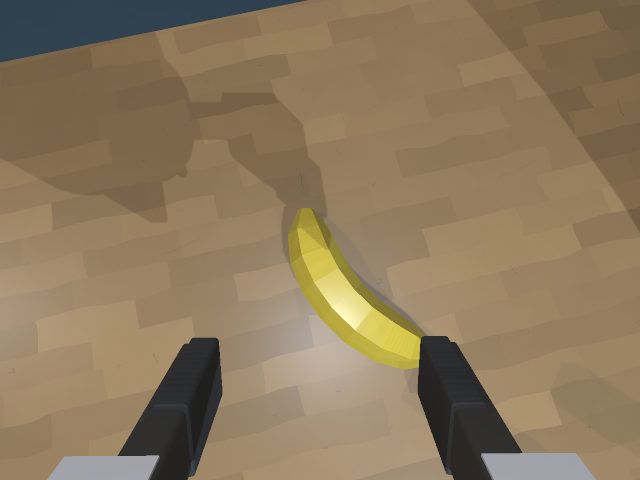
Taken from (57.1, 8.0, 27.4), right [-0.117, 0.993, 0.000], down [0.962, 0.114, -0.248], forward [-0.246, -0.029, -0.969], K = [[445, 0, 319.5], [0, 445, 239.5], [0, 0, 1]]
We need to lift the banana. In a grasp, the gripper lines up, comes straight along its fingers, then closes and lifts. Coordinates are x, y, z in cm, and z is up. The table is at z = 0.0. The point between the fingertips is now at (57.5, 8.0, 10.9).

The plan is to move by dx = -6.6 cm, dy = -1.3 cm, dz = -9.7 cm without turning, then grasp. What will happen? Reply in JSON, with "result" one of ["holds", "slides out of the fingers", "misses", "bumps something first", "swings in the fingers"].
{"result": "holds"}

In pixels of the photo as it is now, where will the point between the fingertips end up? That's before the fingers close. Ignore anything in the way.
(311, 246)

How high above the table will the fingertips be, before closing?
1.2 cm

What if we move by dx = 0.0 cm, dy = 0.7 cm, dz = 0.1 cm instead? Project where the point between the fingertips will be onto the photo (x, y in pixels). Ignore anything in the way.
(338, 368)
